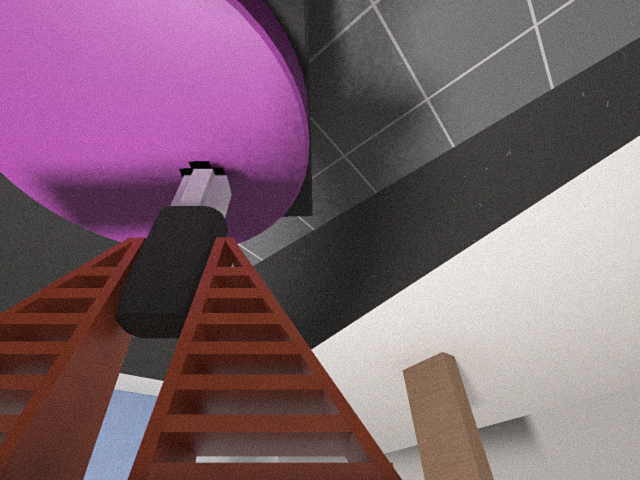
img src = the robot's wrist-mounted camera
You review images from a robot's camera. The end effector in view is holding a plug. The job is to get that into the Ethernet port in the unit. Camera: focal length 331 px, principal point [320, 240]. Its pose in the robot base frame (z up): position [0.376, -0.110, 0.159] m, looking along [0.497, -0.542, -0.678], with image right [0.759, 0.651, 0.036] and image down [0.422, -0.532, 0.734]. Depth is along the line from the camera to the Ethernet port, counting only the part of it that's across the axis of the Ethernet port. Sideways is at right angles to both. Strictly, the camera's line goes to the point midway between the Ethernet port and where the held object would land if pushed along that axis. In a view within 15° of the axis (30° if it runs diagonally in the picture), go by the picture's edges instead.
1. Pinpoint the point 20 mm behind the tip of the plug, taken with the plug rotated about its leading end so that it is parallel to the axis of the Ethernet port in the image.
[192, 236]
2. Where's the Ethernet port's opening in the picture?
[204, 178]
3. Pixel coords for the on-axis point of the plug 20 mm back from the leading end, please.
[189, 236]
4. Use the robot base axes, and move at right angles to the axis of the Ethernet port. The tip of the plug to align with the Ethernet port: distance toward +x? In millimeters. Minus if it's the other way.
-1.3
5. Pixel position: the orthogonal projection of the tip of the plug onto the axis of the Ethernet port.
[202, 185]
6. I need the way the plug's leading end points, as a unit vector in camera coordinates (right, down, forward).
[0.00, -0.74, 0.68]
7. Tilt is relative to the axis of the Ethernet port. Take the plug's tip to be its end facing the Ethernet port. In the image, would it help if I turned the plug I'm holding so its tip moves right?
No
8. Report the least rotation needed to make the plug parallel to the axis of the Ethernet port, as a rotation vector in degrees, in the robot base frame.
[-1, 2, 0]
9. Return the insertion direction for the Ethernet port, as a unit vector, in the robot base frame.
[0.00, 0.00, -1.00]
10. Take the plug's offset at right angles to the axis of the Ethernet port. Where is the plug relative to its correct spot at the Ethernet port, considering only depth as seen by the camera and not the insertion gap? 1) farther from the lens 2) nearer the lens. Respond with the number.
2
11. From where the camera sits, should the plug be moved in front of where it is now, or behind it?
behind
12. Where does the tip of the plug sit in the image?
[208, 184]
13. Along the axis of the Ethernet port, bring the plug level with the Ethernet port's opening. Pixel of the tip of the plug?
[210, 177]
